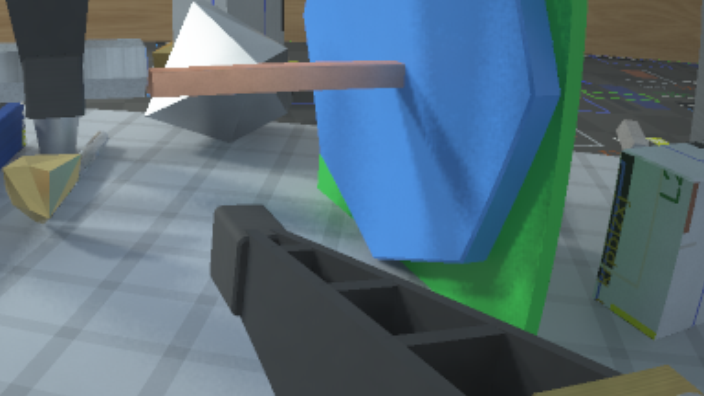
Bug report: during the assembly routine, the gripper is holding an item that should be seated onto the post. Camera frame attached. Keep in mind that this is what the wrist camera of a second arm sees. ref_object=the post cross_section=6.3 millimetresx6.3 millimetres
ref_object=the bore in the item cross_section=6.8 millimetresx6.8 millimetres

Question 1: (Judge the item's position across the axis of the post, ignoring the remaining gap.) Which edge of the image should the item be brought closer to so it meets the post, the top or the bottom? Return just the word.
bottom

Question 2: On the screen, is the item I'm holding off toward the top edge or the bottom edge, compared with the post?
top

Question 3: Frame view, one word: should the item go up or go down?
down
